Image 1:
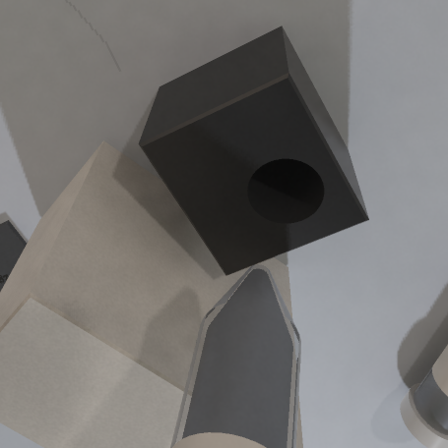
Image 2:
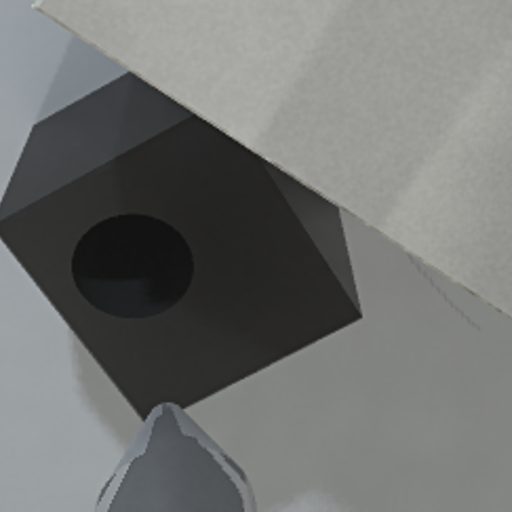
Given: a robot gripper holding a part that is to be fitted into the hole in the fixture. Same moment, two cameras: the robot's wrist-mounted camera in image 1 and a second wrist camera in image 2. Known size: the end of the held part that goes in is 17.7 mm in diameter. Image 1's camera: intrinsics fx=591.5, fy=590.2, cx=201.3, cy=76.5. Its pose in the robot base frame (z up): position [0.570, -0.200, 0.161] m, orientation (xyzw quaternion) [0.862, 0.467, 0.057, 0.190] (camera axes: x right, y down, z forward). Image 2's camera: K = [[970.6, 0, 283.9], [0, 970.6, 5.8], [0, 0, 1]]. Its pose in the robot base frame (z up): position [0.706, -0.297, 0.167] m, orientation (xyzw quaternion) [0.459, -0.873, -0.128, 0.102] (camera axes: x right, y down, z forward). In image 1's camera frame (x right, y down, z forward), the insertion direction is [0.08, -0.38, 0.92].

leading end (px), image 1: (259, 273)
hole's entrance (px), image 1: (285, 191)
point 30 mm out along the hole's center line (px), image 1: (293, 276)
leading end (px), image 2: (166, 417)
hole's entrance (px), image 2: (132, 267)
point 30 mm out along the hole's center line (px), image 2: (112, 404)
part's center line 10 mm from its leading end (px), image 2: (171, 475)
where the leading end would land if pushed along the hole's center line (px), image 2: (177, 273)
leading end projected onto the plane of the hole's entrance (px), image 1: (258, 185)
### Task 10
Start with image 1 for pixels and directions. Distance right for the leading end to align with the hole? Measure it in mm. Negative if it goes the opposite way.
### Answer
6.6
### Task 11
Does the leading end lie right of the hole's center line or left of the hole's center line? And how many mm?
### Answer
6.6 mm left
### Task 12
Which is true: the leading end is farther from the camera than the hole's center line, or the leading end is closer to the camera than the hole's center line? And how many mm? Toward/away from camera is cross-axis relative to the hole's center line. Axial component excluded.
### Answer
2.0 mm closer
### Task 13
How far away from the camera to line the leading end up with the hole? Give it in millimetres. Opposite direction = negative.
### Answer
2.0
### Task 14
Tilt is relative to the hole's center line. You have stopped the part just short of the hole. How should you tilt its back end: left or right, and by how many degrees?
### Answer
Right, 6.8°
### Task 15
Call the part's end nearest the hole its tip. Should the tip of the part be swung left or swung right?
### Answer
It should be swung left.
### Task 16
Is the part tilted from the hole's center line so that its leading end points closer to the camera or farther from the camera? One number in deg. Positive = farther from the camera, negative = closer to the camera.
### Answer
-2.6
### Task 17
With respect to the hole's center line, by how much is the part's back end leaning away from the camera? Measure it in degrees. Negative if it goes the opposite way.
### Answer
2.6
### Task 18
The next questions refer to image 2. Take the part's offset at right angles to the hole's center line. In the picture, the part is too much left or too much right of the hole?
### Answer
Too much right
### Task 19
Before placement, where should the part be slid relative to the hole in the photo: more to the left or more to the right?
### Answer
It should be slid more to the left.
